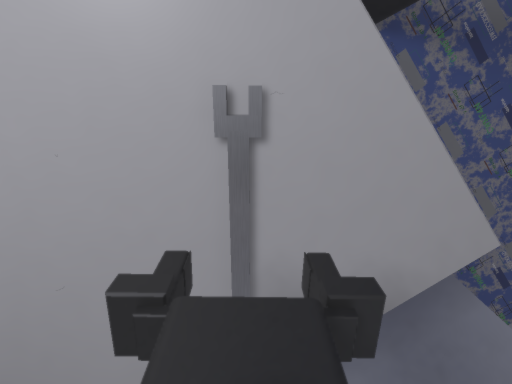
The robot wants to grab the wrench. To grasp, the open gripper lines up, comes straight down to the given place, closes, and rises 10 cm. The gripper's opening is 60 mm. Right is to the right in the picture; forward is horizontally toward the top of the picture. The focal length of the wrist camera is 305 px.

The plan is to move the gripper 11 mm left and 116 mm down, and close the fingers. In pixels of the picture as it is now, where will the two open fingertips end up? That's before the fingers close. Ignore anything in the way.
[203, 197] and [269, 198]

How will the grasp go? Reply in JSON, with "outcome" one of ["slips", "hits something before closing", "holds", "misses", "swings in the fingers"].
{"outcome": "holds"}

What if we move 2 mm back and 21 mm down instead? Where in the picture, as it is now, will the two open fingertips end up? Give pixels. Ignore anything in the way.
[198, 251] and [296, 252]
